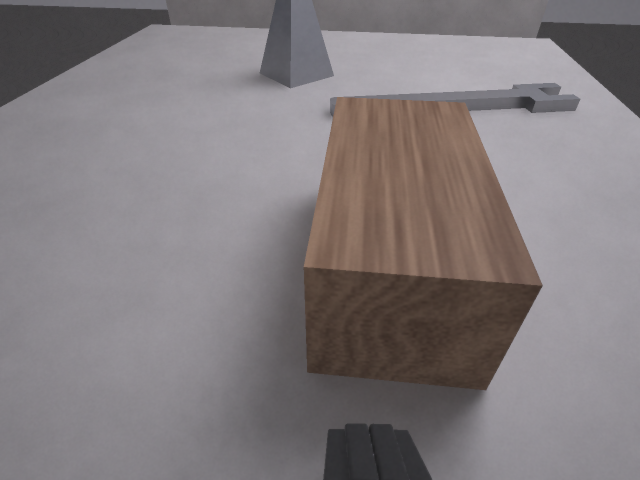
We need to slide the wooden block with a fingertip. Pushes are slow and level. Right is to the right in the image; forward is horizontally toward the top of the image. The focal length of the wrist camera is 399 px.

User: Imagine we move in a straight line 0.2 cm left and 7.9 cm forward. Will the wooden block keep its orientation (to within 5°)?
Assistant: No.
